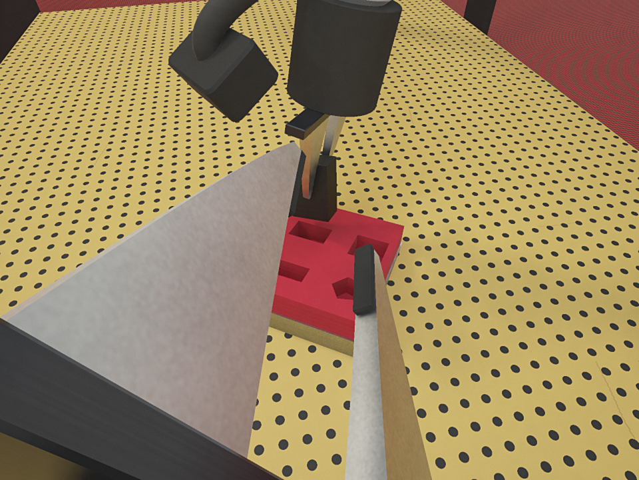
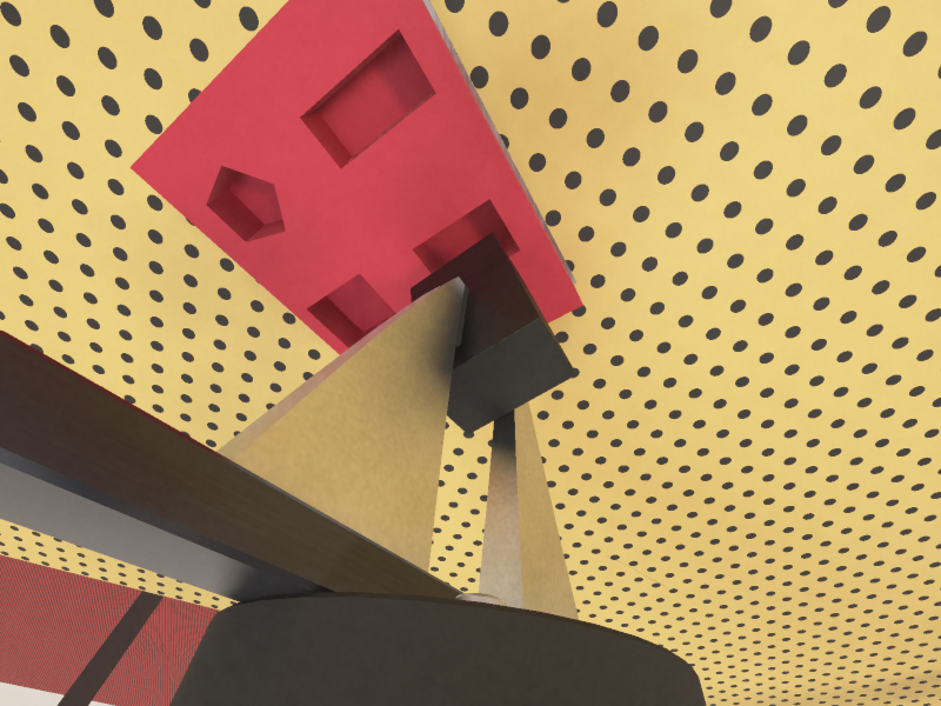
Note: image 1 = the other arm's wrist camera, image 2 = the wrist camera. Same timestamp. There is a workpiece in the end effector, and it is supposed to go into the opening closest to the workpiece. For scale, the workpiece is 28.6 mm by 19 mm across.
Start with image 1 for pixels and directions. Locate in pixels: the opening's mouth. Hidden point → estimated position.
[310, 231]
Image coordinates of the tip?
[315, 213]
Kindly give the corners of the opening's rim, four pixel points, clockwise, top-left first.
[298, 220], [332, 230], [323, 244], [288, 233]
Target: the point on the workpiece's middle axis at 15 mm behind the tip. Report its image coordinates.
[314, 195]
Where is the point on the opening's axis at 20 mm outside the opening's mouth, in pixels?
[311, 210]
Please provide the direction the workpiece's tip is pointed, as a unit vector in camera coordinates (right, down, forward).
[0.04, 0.85, 0.53]
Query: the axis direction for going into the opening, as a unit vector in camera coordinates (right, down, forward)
[-0.05, 0.79, 0.61]
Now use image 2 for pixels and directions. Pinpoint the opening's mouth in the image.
[466, 250]
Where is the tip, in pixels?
[468, 284]
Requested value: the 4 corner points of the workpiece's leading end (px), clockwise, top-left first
[410, 288], [492, 231], [523, 280], [447, 329]
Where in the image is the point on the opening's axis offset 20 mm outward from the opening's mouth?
[467, 279]
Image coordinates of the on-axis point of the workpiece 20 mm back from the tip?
[480, 321]
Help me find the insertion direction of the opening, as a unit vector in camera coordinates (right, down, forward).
[-0.02, -0.63, 0.78]
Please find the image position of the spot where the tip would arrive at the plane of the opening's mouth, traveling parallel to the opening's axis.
[467, 260]
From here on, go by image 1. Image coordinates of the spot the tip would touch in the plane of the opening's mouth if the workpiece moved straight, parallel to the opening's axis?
[314, 230]
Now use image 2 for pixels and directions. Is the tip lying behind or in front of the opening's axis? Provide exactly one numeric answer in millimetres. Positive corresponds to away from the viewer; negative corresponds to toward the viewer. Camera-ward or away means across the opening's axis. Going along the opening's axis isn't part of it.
3.7
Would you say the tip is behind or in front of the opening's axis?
Behind
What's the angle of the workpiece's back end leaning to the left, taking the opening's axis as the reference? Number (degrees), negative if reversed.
-8
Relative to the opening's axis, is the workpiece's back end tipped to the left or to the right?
Right
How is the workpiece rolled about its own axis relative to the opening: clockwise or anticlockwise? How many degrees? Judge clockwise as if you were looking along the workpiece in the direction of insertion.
0 degrees
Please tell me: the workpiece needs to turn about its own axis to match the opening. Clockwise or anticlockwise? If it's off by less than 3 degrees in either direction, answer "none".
none
